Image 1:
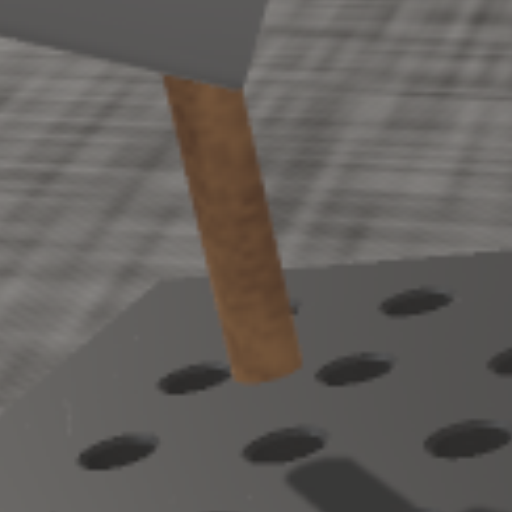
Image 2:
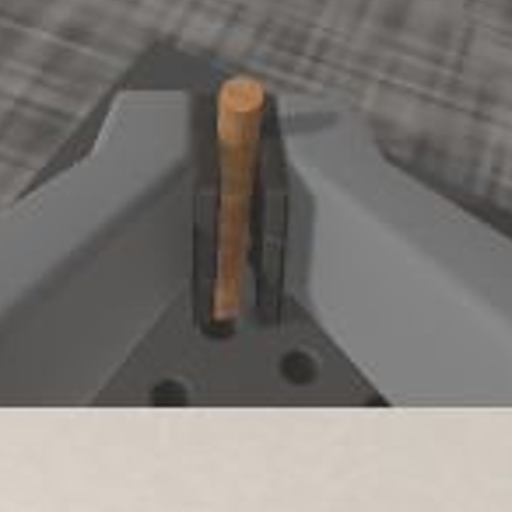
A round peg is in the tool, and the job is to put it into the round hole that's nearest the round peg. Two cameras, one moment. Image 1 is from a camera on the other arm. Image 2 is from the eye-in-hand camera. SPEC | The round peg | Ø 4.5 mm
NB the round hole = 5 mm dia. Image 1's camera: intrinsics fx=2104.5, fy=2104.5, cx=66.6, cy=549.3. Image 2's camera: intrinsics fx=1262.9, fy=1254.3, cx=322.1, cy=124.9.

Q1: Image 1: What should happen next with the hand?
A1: It's lined up and straight, so push it straight in.
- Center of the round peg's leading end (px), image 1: (267, 369)
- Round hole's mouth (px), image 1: (285, 445)
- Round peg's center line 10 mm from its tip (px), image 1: (233, 219)
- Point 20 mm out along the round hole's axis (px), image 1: (217, 145)
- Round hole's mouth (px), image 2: (220, 322)
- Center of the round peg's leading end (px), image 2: (221, 304)
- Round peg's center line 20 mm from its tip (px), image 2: (229, 223)
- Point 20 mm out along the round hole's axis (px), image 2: (227, 246)
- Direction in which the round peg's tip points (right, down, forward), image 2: [-0.11, 0.60, 0.79]
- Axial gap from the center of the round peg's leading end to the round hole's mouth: 5.3 mm
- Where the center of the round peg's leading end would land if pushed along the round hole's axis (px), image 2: (219, 322)
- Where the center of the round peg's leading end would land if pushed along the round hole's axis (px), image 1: (285, 444)
